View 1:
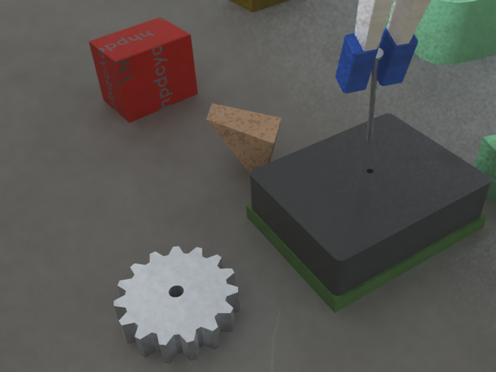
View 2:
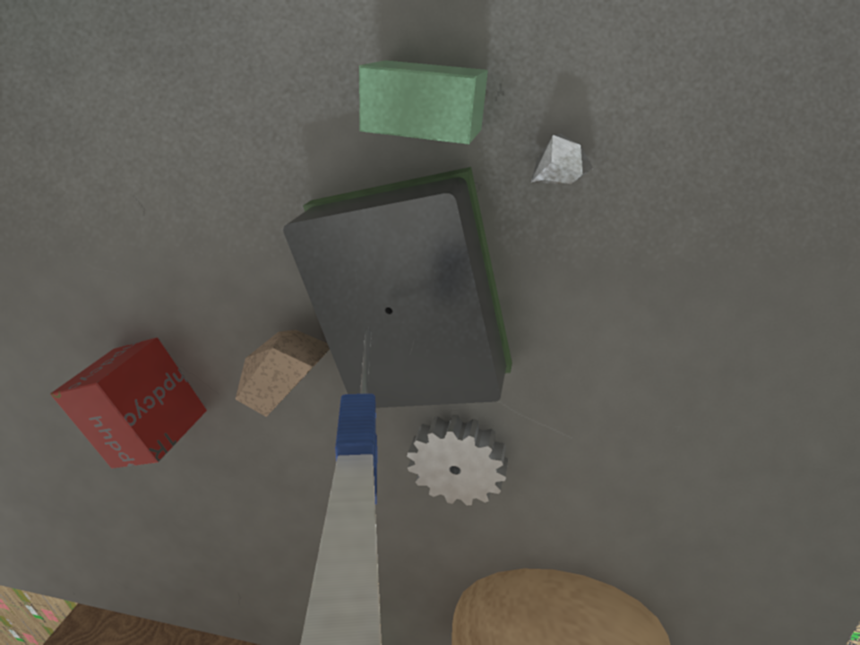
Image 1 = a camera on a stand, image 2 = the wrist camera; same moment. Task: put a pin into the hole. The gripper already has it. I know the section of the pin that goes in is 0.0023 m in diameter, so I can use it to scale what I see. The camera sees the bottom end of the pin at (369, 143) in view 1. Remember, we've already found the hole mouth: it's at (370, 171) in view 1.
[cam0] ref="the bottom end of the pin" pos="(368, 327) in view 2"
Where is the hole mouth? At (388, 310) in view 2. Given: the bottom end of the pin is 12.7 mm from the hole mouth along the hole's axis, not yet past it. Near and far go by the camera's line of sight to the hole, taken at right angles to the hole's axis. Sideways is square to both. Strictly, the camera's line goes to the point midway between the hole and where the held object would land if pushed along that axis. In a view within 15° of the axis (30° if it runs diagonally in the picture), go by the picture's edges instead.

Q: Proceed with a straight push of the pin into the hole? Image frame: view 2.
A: Not yet. Tilt the pin's rear end 19 deg left, pivoting on its tip. Shift the pin 2.9 mm right and 1.9 mm closer to the camera. Then guide it straight in.
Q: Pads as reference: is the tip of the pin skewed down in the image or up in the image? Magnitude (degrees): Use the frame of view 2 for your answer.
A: 10 deg up
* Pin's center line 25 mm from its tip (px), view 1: (371, 106)
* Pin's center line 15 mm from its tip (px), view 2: (366, 357)
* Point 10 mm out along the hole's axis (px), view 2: (380, 324)
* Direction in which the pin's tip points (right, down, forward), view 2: [-0.04, -0.66, 0.75]
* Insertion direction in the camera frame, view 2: [0.23, -0.50, 0.84]
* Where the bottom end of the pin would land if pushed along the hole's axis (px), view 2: (380, 310)
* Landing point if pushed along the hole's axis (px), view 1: (366, 166)
